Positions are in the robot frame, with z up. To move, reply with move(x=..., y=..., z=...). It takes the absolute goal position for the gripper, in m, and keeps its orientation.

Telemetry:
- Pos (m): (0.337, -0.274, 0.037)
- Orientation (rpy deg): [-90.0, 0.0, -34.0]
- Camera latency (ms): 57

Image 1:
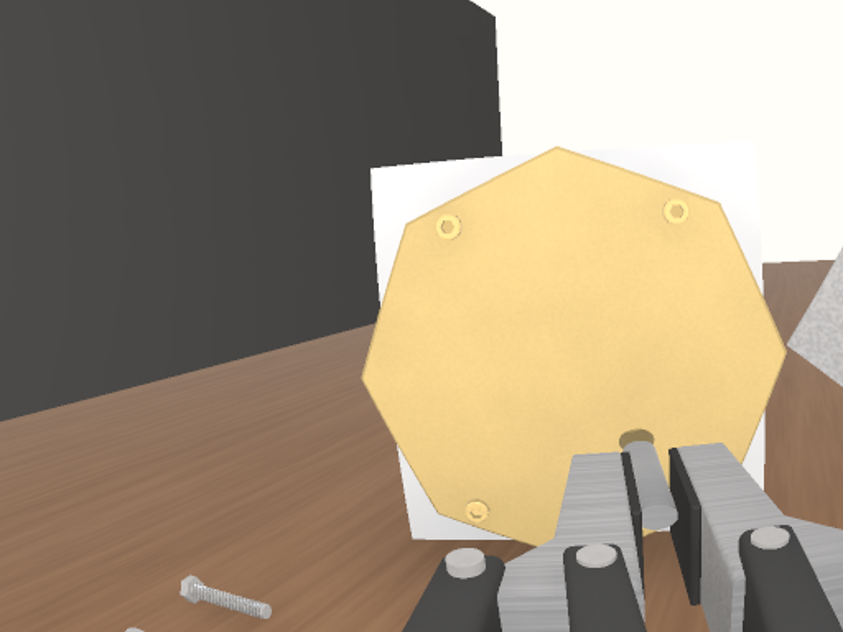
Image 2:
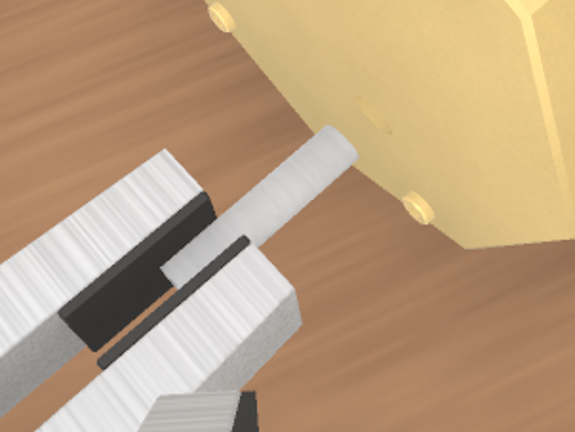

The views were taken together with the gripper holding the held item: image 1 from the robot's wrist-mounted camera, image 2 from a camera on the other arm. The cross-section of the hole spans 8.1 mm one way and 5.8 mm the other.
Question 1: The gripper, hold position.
move(x=0.337, y=-0.274, z=0.037)
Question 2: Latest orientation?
[-90.0, 0.0, -34.0]
